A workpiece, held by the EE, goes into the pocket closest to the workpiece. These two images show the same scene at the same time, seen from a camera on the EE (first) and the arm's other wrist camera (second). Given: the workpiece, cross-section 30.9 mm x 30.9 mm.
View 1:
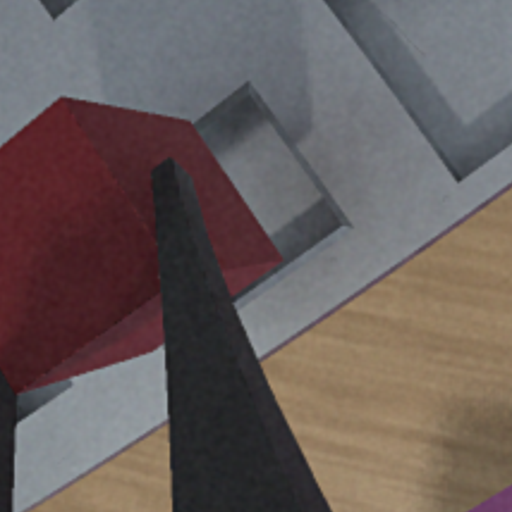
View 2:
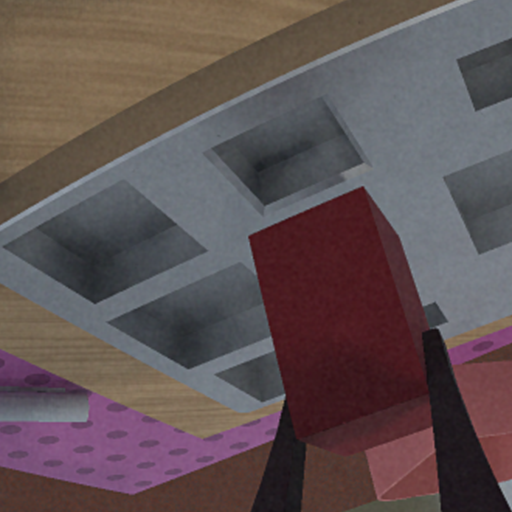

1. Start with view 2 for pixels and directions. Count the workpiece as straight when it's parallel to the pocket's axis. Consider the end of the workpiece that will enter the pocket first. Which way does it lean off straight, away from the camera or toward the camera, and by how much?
Toward the camera, 4°
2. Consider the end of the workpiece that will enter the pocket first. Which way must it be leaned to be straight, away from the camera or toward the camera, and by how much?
Away from the camera, 4°
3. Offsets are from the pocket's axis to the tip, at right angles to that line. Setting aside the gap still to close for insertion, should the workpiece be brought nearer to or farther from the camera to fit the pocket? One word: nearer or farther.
farther
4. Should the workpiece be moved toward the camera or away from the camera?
away from the camera
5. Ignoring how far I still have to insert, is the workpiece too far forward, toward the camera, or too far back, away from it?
It's too far forward.
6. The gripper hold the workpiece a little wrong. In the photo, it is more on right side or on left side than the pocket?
Right side
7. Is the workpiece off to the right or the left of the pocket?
It's off to the right.
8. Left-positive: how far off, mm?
-4.2 mm
